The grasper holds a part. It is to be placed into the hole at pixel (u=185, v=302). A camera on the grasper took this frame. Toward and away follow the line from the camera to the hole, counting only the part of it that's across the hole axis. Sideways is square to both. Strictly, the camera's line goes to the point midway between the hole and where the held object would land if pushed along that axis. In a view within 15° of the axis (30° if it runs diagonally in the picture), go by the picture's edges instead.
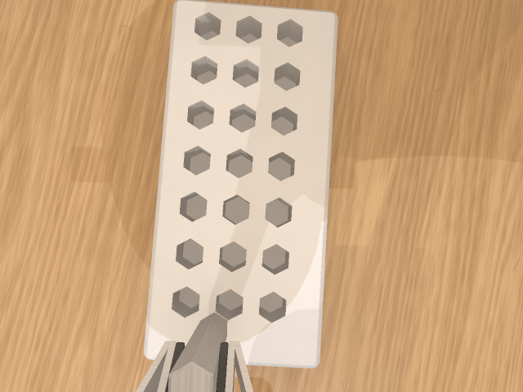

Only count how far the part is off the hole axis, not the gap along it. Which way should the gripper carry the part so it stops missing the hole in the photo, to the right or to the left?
It should carry it to the left.

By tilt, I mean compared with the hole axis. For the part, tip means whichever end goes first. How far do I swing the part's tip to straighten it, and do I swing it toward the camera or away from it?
3°, toward the camera

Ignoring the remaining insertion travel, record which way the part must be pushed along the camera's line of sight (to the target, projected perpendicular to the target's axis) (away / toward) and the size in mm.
Toward, 2 mm

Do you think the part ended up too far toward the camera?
No

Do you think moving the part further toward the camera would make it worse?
No
